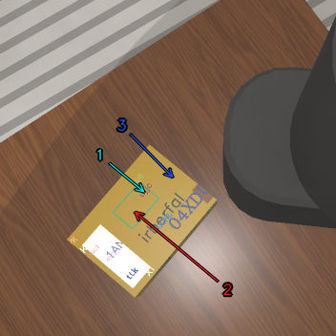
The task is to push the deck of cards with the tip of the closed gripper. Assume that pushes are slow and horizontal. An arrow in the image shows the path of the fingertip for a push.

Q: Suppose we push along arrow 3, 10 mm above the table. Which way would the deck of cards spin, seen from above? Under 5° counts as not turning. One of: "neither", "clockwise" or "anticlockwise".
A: clockwise
